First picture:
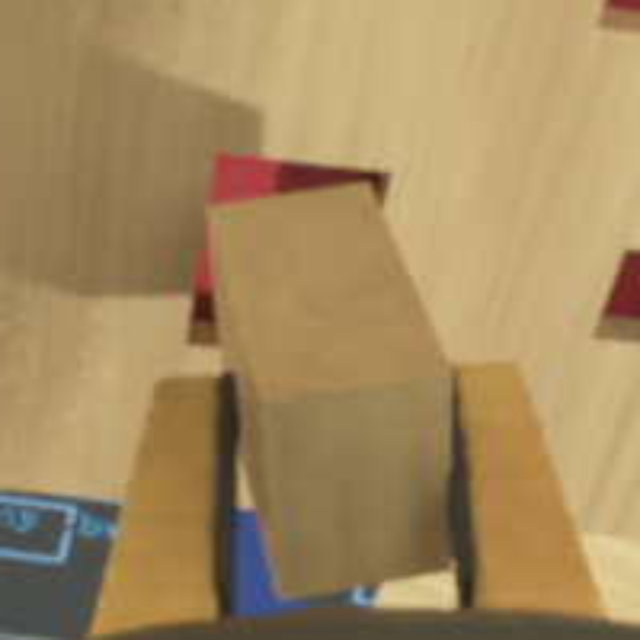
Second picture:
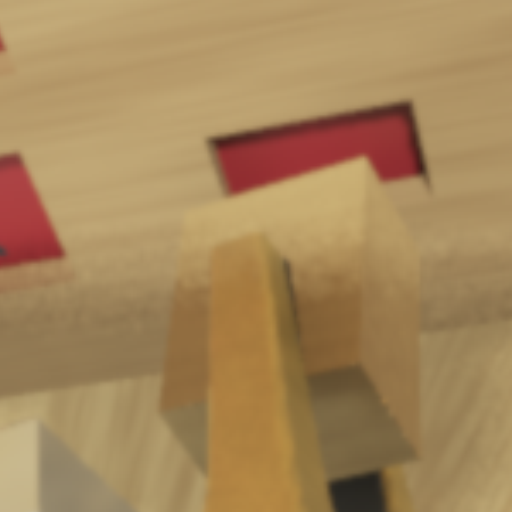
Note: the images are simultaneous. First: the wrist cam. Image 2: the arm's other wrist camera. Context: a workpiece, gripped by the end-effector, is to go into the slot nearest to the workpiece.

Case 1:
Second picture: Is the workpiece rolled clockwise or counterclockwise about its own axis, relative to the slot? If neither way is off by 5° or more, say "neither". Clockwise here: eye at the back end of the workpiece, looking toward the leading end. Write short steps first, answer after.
Across its leading end, its midline runs from [214, 256] to [393, 205]
Matched to the slot, that would run from [207, 241] to [399, 220]
So it's rolled about 13° counterclockwise
=> counterclockwise
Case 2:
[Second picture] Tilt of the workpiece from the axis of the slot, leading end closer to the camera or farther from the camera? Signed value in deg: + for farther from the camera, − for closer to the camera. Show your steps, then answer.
Leading end at [301, 231]
10 mm back along its center line: [296, 309]
If it were straight, that would be at [308, 316]
The difference has a component of 6.7 px closer to the camera
At about 7.19 px/mm, that's 6.7 / 7.19 = 0.9 mm
Its back end leans asin(0.9 / 10) = 5° that way, so its leading end points farther from the camera
=> 5
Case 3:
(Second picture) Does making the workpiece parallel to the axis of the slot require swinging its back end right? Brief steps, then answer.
Leading end at [301, 231]
10 mm back along its center line: [296, 309]
If it were straight, that would be at [308, 316]
The difference has a component of 11.3 px left
At about 11.52 px/mm, that's 11.3 / 11.52 = 1.0 mm
Its back end leans asin(1.0 / 10) = 6° that way, so its leading end points right
=> yes
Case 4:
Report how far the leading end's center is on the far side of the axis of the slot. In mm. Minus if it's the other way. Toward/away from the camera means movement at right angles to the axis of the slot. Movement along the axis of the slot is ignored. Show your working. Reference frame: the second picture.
The second picture: leading end at [301, 231], slot at [320, 169]
The first picture: leading end at [294, 293], slot at [284, 262]
Let g be the gap along the axis, d the offset away from the second picture's camera, and s the offset to the right in the second picture
s ≈ -2.2 mm
In the second picture it looks 5.5 mm out along the axis: 0.73 g + 0.69 d + 0.01 s = 5.5
In the first picture it looks 0.5 mm across the axis (right is positive): -0.93 d - 0.38 s = 0.5
Solving: g = 7.2 mm, d = 0.4 mm
=> 0.4
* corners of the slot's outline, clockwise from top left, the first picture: [216, 152], [392, 172], [345, 360], [185, 345]
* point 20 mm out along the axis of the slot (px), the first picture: [301, 424]
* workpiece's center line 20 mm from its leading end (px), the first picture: [347, 451]
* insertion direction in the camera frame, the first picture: [-0.05, -0.69, 0.72]
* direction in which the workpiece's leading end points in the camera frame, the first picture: [-0.17, -0.63, 0.76]
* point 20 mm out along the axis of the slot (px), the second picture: [336, 337]
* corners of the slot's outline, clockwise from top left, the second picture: [203, 138], [411, 99], [434, 200], [237, 234]
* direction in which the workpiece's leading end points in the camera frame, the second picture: [0.15, -0.66, 0.73]
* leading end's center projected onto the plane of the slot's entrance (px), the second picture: [297, 174]
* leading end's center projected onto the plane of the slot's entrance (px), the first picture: [288, 239]
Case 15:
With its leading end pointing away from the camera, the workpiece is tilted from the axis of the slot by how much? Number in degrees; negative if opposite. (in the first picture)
3
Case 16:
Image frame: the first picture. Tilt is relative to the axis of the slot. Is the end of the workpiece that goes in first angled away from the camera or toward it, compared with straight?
away
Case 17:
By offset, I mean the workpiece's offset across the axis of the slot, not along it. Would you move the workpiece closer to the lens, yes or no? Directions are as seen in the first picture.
No
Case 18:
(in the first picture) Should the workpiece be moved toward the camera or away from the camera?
away from the camera
